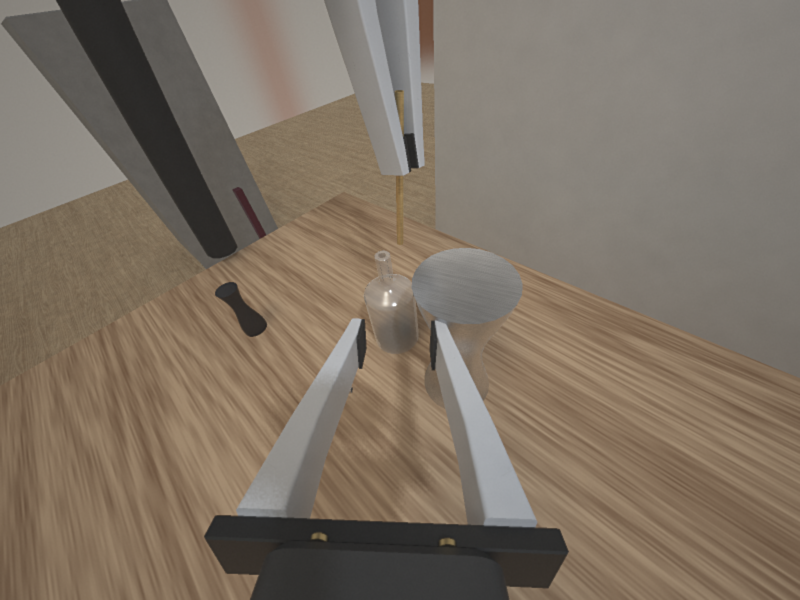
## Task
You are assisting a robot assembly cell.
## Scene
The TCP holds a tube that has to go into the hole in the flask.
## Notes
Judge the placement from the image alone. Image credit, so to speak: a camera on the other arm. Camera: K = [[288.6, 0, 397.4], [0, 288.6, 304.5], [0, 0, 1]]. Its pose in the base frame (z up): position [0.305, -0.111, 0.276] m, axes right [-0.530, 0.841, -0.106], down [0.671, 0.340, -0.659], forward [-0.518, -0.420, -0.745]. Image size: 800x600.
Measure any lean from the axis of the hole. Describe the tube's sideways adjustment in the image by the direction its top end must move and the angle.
Left, 6°

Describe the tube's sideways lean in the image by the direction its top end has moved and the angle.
Right, 6°

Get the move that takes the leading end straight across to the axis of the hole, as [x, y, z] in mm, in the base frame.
[16.0, -9.1, 0.0]

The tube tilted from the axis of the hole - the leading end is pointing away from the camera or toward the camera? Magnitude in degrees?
0 degrees
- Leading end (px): (400, 243)

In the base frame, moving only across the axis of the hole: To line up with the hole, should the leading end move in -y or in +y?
-y

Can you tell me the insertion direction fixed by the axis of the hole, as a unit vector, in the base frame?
[0.00, 0.00, -1.00]
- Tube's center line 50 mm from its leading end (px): (399, 187)
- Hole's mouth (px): (382, 255)
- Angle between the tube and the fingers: 15 degrees

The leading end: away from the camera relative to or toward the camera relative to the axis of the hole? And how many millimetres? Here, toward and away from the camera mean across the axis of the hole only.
Away, 6.8 mm
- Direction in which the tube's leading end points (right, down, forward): [0.01, 0.67, 0.74]

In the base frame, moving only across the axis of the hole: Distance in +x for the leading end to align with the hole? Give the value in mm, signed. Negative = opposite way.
16.0
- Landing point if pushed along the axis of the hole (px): (400, 247)
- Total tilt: 6 degrees
